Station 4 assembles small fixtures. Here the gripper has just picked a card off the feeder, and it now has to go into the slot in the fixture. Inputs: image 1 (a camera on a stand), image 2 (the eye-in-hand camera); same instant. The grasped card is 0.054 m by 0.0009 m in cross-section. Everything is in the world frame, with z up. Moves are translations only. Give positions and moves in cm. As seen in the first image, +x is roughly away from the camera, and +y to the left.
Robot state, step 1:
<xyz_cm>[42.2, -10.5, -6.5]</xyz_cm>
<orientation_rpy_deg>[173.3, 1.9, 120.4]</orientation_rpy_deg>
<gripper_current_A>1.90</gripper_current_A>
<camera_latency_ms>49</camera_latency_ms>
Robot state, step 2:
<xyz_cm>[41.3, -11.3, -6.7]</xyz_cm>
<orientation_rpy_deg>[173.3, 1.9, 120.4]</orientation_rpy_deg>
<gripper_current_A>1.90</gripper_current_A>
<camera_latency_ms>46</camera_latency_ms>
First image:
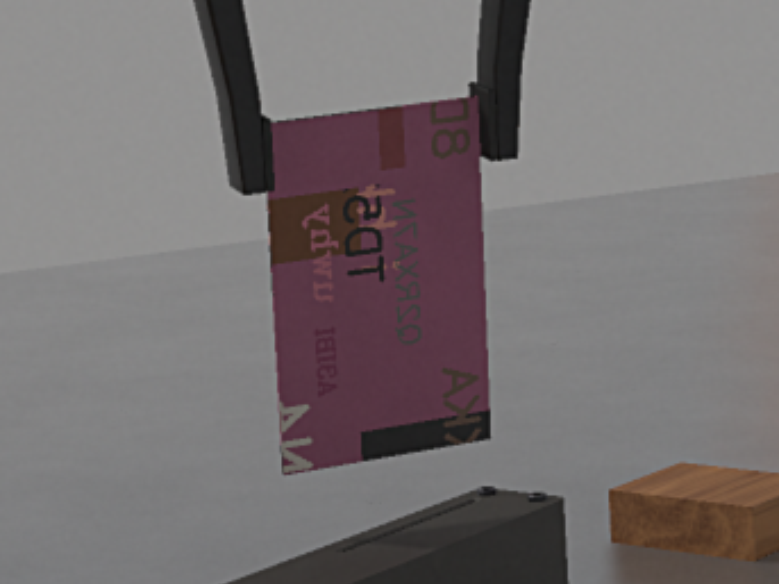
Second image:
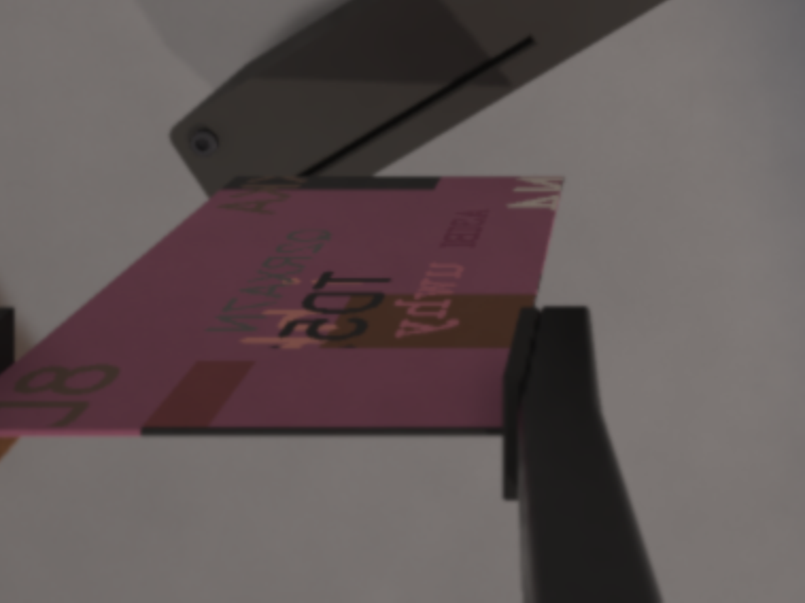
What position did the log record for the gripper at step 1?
[42.2, -10.5, -6.5]
